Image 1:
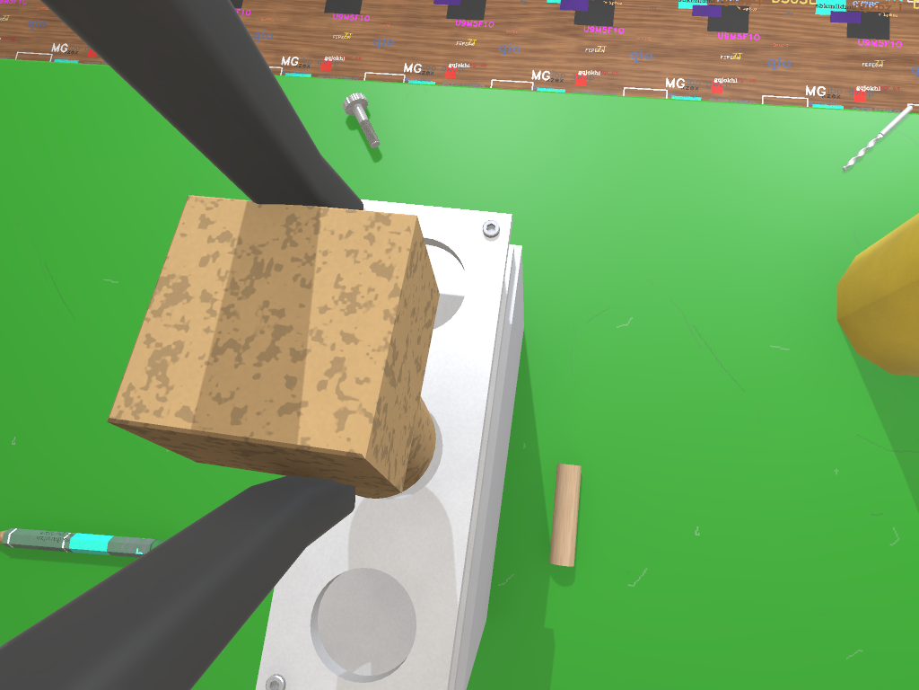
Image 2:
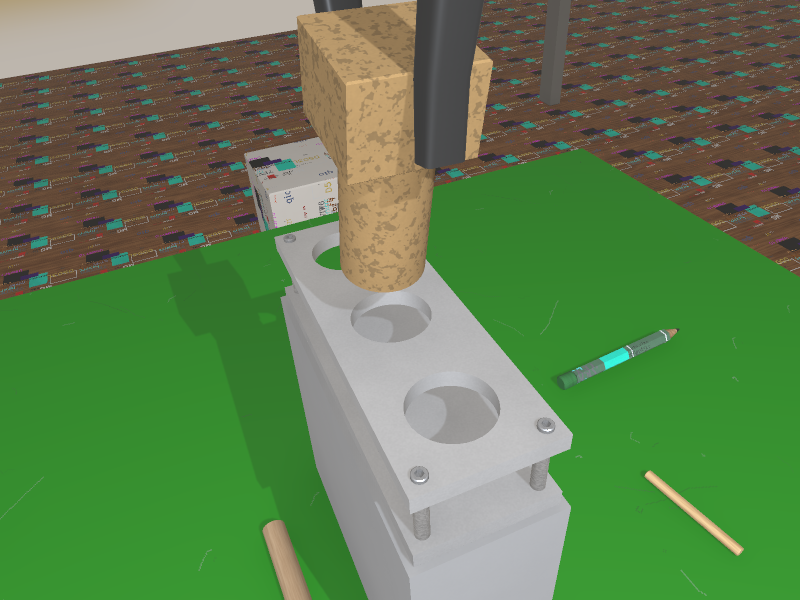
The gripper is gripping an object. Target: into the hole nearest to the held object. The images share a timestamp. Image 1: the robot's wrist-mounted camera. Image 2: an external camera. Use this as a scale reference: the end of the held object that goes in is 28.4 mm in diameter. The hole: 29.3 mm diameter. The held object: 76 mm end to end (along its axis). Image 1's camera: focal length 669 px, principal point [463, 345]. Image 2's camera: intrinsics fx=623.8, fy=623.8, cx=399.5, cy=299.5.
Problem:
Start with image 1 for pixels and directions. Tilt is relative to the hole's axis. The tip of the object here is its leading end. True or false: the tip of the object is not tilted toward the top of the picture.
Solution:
True
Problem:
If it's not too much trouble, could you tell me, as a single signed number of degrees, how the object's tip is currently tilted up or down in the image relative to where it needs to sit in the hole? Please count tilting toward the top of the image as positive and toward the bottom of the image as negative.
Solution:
-11°
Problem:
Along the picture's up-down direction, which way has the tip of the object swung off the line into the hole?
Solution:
Downward
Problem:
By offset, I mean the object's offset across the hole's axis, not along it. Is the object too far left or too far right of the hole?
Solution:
right
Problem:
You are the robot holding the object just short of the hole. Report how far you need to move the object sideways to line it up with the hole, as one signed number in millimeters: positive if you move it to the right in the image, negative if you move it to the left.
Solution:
-1.8 mm
